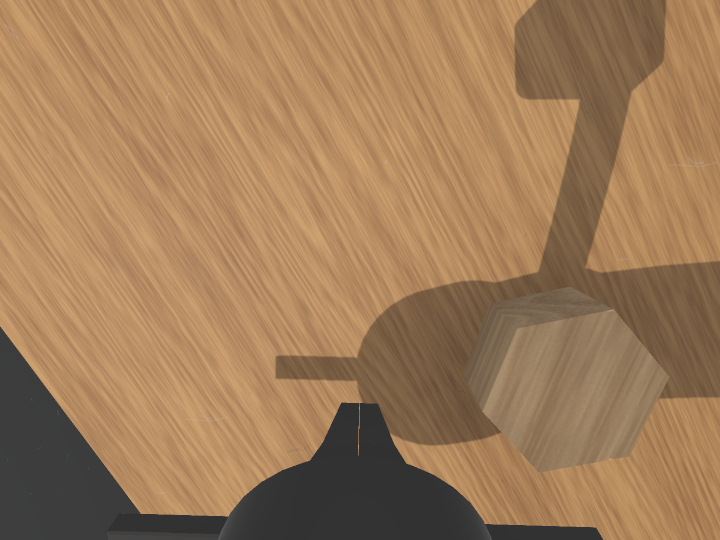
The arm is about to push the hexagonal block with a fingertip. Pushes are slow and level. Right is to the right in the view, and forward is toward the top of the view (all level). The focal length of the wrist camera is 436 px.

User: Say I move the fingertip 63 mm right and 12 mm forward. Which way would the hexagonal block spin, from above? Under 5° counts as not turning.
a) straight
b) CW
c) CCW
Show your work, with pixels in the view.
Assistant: The push goes from (359, 409) to (539, 380).
In the view, it goes mostly right.
The center of mass is at (555, 374).
The push's line passes through the center of mass.
Pushing right, through the center of mass, slides it with almost no turn.
Answer: a

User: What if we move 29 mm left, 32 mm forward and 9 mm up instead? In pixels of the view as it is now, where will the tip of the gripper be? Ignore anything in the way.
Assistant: (270, 334)

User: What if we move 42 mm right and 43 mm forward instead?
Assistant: (483, 293)
